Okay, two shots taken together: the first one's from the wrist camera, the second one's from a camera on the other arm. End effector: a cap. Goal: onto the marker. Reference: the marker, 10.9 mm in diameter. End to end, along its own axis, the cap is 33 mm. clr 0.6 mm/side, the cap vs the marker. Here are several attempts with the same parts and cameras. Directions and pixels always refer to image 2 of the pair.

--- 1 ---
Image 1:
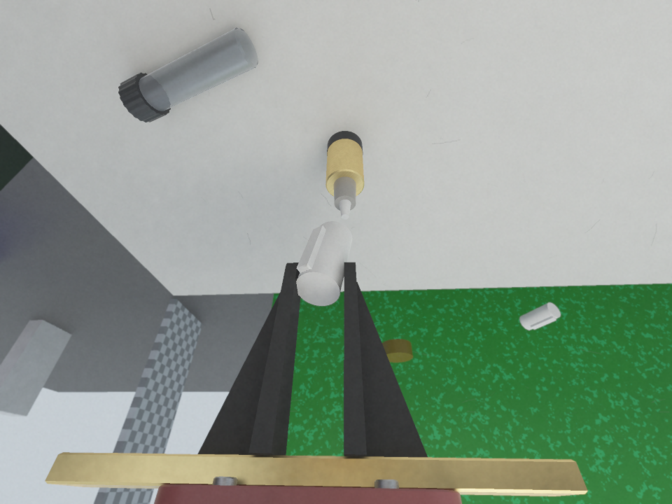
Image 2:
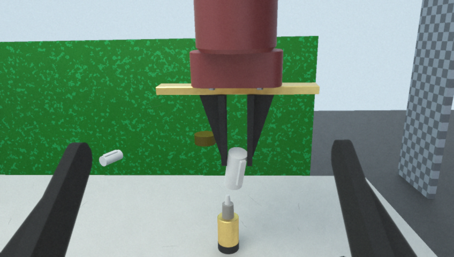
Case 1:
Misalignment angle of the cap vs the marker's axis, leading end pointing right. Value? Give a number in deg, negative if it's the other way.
-7
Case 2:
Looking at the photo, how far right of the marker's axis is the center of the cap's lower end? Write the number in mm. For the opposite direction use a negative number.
5
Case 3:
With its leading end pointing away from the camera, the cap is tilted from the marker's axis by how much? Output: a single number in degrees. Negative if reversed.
17
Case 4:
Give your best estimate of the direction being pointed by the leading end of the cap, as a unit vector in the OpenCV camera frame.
[-0.10, 0.83, 0.55]

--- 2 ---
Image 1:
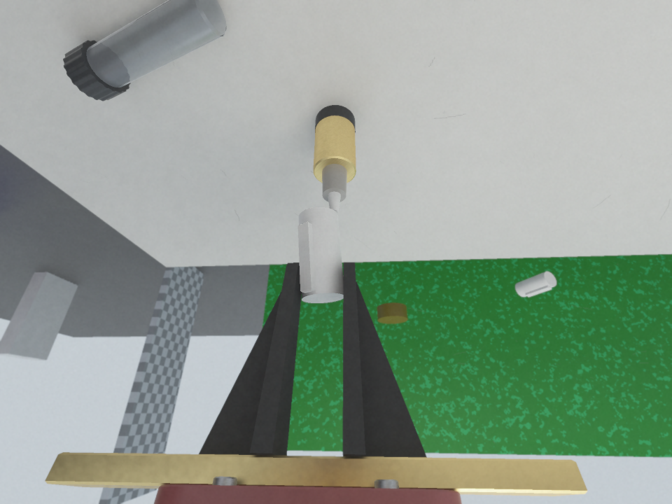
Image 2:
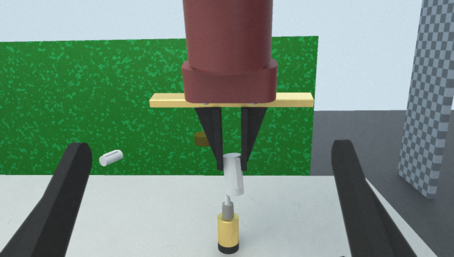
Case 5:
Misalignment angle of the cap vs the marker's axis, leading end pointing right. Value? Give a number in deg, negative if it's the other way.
4
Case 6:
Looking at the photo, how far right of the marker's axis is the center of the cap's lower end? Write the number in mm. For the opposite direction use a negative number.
6
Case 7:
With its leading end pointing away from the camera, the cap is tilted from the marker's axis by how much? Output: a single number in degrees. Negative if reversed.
-7
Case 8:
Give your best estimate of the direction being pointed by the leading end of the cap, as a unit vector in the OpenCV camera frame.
[0.09, 0.98, 0.16]
